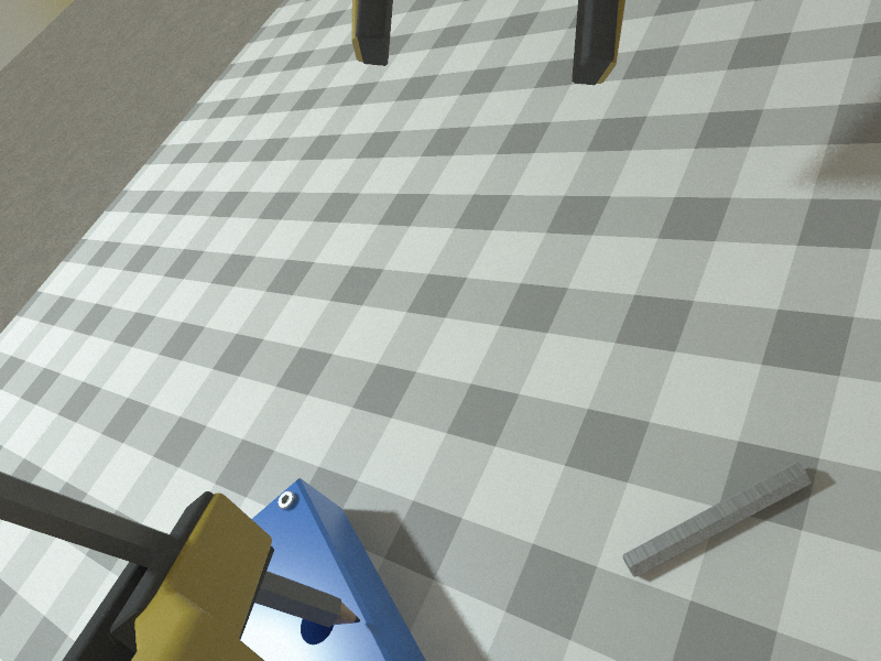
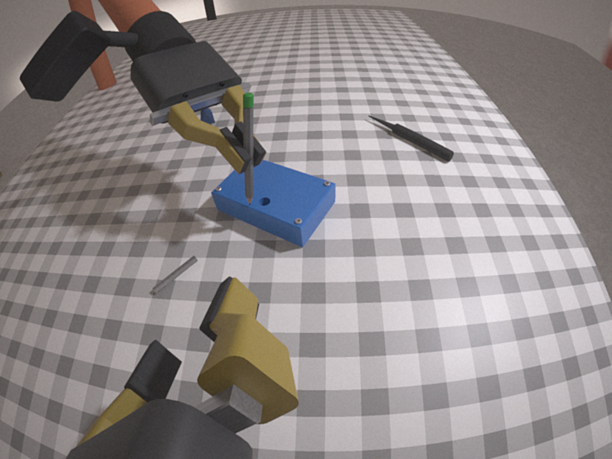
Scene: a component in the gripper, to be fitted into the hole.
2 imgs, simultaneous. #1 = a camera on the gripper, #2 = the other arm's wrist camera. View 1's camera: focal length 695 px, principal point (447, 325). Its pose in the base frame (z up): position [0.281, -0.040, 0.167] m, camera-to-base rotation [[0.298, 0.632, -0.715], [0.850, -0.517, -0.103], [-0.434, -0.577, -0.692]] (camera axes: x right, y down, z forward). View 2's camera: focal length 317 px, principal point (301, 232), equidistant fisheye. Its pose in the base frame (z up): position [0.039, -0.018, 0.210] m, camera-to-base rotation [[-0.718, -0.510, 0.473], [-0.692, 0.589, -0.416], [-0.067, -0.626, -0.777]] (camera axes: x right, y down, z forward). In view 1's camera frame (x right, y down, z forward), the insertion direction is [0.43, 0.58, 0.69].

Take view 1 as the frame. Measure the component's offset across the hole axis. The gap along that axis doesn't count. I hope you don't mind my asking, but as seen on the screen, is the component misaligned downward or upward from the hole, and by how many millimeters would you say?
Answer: Upward, 4.5 mm
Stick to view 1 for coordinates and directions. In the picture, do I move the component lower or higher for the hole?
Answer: Move it lower in the picture.
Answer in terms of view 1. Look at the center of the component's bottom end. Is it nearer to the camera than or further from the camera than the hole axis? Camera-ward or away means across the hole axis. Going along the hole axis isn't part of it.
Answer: nearer
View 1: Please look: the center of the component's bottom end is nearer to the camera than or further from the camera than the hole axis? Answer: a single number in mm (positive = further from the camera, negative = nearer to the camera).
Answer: -11.9
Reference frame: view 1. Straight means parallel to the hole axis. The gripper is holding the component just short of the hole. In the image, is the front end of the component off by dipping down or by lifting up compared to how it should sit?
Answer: up
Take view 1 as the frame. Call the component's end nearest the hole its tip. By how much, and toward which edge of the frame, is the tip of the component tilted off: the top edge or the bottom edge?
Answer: 6° toward the top edge
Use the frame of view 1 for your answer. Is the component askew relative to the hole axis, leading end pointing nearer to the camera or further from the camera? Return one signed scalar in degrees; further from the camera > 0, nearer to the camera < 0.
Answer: -9
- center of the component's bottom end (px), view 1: (359, 620)
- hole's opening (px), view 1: (317, 622)
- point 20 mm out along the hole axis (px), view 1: (266, 597)
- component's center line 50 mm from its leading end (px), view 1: (179, 557)
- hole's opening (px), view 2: (264, 201)
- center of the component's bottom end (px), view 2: (249, 204)
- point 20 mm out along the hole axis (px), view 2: (260, 183)
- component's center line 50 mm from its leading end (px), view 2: (248, 153)
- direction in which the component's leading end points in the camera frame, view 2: [-0.09, 0.70, 0.71]
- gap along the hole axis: 1.4 mm
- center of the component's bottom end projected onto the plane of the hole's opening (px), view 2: (250, 206)
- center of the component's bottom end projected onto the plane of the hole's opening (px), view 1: (362, 622)
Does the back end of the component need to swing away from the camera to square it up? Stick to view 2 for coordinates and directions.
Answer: No
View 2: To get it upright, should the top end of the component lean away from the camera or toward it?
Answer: toward
